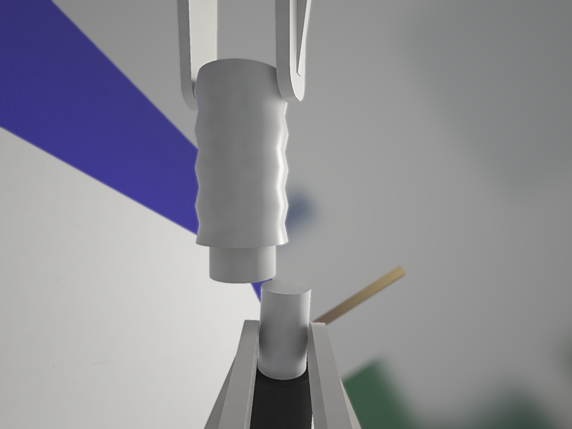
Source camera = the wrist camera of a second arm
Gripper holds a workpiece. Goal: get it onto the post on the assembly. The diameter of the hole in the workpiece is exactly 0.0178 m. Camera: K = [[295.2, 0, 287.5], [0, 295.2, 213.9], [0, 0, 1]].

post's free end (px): [286, 286]
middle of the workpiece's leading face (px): [242, 275]
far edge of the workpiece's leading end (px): [245, 267]
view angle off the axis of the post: 73 degrees
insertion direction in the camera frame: [-0.05, 1.00, 0.06]
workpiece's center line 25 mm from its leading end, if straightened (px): [246, 206]
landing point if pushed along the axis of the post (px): [242, 278]
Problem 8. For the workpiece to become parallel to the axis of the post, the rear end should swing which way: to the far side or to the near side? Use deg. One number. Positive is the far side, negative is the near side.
-1
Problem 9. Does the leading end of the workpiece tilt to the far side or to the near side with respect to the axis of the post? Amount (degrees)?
1 degree to the near side
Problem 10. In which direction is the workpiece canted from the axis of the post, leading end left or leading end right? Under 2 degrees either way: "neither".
right
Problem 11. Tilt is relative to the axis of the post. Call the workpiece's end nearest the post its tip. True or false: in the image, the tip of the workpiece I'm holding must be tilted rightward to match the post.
False
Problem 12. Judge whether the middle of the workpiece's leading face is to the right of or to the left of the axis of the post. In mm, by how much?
15.5 mm left
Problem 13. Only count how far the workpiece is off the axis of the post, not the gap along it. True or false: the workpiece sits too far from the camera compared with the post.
True
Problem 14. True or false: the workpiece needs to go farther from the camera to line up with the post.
False
